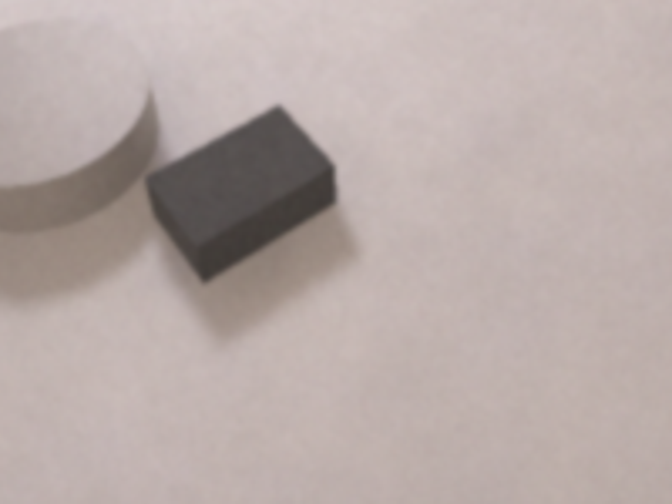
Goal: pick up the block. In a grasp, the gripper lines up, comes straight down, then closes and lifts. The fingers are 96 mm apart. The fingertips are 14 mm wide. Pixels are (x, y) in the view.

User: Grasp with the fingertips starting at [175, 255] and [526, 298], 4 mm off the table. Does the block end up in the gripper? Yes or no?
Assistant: No
